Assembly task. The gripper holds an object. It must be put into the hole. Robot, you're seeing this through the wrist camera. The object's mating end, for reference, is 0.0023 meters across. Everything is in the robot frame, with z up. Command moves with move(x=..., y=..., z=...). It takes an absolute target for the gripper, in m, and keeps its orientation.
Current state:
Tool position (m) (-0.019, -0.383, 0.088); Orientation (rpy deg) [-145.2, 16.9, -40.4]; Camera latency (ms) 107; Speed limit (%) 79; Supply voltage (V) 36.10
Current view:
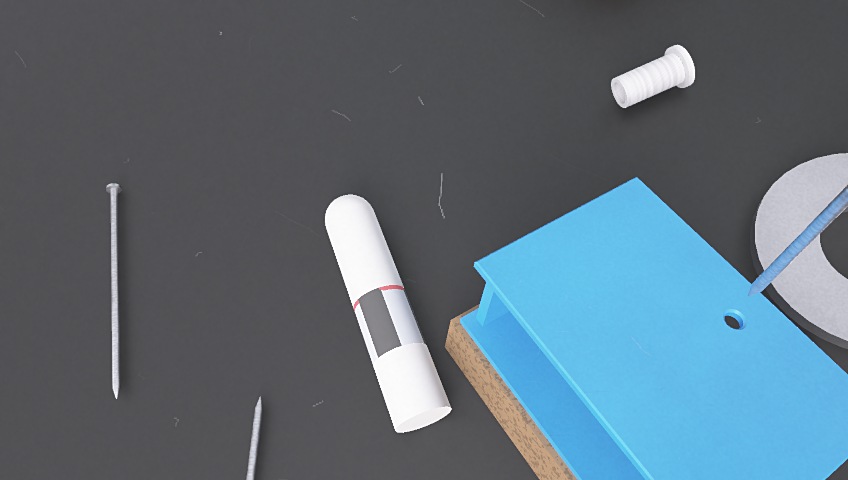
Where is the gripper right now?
(-0.019, -0.383, 0.088)
